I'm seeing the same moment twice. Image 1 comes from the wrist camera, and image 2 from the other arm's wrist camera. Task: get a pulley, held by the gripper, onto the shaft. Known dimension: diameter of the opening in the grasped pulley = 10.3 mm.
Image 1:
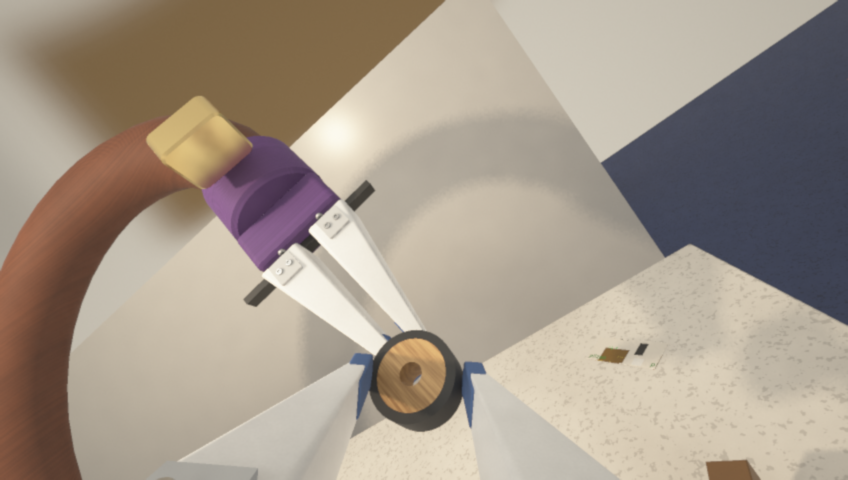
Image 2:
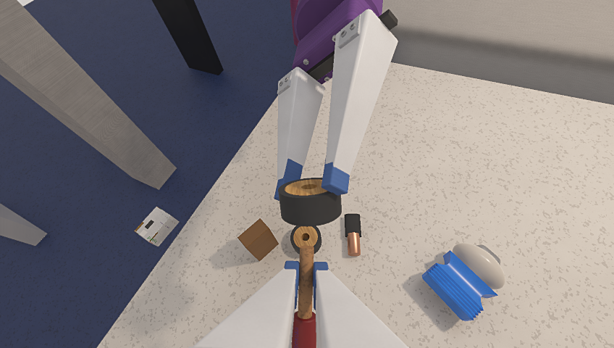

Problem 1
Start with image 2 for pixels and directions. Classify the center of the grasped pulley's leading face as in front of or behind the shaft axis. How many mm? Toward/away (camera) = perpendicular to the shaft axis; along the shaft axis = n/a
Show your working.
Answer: Leading end at (311, 213), shaft at (306, 247)
Gap along the axis ≈ 19.7 mm
Pushed straight on, it lands at (310, 243)
Its miss has a component of 3.8 px away from the viewer
Scale that way ≈ 0.36 px/mm
Offset = 3.8 / 0.36 = 10.6 mm
So: 10.6 mm behind
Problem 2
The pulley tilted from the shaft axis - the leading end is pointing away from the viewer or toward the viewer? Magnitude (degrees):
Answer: 18° away
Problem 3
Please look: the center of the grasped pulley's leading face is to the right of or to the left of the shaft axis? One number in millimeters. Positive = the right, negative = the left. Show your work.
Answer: Leading end at (311, 213), shaft at (306, 247)
Gap along the axis ≈ 19.7 mm
Pushed straight on, it lands at (310, 243)
Its miss has a component of 3.6 px to the right
Scale that way ≈ 1.58 px/mm
Offset = 3.6 / 1.58 = 2.3 mm
So: 2.3
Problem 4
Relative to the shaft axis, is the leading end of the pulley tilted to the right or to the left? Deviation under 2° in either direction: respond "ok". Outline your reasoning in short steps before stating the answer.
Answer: Leading end at (311, 213)
10 mm back along its center line: (310, 198)
If it were straight, that would be at (311, 197)
The difference has a component of 1.7 px to the left
At about 1.53 px/mm, that's 1.7 / 1.53 = 1.1 mm
Its rear end leans asin(1.1 / 10) = 6° that way, so its leading end points to the right
So: Right
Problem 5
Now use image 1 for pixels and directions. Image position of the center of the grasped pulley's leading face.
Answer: (423, 385)
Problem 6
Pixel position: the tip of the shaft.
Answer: (419, 364)
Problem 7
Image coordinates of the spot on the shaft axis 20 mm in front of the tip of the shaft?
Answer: (411, 364)
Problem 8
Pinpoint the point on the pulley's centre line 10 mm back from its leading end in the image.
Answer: (416, 379)
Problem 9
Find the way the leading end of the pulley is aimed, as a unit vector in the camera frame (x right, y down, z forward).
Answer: [0.30, 0.57, 0.76]
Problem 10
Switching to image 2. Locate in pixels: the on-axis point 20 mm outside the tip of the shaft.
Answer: (307, 214)
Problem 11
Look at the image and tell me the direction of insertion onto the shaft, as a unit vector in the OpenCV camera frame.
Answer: [-0.03, 1.00, -0.04]
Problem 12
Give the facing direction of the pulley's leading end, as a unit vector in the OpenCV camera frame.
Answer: [0.08, 0.96, 0.27]
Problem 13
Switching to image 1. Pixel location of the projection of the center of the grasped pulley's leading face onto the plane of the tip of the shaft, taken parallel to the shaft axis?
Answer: (430, 383)
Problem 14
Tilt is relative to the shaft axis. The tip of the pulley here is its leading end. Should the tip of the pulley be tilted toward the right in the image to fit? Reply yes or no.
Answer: no
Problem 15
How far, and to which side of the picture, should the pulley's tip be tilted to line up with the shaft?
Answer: 8° to the left
